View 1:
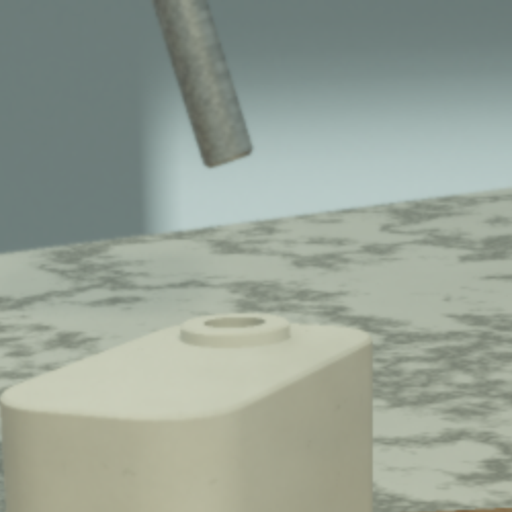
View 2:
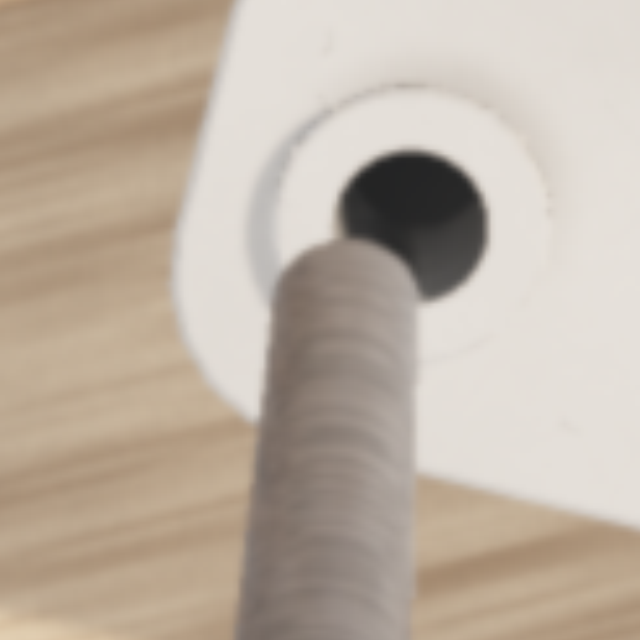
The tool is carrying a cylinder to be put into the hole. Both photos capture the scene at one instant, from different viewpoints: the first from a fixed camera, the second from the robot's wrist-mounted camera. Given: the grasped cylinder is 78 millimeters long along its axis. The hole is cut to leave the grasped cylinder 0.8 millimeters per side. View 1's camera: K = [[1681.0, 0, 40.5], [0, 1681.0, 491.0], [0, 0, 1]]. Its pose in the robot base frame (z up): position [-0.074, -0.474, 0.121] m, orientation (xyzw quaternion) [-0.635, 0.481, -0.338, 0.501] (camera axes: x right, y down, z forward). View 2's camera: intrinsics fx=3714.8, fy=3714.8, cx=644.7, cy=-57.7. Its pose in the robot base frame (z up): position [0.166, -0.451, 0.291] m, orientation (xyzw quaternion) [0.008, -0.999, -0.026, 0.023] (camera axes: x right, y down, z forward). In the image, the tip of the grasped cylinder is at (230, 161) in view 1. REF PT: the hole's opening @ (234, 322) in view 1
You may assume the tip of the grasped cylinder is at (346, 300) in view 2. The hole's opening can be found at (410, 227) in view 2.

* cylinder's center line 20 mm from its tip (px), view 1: (188, 28)
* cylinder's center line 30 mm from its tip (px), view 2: (326, 590)
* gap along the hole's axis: 2.33 cm
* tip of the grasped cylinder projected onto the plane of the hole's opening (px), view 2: (360, 240)
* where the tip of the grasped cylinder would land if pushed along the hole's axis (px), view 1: (233, 318)
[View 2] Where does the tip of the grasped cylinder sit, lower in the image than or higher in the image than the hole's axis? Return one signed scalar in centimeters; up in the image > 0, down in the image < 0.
-0.07
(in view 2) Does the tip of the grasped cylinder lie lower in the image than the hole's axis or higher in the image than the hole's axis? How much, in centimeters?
lower, 0.07 cm
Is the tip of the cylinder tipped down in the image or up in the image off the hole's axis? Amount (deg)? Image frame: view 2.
up, 17°
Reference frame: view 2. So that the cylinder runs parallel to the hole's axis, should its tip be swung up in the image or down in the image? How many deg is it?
down, 17°
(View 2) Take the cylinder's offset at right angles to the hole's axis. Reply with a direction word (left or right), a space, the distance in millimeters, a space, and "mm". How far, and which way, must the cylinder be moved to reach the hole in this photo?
right 2.9 mm
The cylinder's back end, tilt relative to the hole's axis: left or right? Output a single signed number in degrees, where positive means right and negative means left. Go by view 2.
0
